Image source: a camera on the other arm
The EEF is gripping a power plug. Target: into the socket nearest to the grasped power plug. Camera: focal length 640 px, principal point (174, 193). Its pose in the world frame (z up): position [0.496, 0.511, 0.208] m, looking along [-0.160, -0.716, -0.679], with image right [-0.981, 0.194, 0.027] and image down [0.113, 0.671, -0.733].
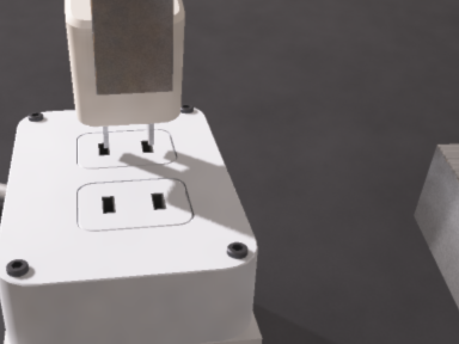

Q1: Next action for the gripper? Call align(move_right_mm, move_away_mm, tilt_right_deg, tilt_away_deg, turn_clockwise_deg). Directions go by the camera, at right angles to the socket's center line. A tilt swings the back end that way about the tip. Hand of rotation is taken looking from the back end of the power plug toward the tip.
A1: align(-0.9, 2.1, 0, 15, 0)
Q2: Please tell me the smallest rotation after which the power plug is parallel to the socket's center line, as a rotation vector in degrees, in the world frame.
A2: [15, -2, 0]
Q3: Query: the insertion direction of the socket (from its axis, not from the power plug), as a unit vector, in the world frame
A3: [0.01, 0.20, -0.98]
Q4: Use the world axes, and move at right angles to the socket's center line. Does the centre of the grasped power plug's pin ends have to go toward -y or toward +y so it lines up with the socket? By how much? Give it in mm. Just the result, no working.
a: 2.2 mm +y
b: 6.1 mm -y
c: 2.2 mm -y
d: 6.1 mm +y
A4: c
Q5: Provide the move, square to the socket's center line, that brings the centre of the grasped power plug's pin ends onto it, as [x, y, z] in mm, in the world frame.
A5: [0.6, -2.2, -0.4]
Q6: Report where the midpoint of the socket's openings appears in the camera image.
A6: (125, 147)
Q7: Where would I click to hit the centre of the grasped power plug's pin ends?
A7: (128, 139)
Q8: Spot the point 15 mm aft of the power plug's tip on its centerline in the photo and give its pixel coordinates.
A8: (126, 98)
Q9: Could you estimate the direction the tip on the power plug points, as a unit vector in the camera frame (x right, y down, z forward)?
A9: [-0.03, 0.68, 0.73]
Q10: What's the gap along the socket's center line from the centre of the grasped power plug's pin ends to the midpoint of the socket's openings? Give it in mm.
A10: 3.6 mm
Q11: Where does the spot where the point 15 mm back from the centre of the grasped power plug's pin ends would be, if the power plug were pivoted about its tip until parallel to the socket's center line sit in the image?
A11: (126, 91)
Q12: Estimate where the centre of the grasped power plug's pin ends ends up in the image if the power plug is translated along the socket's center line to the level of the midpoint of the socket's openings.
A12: (128, 151)
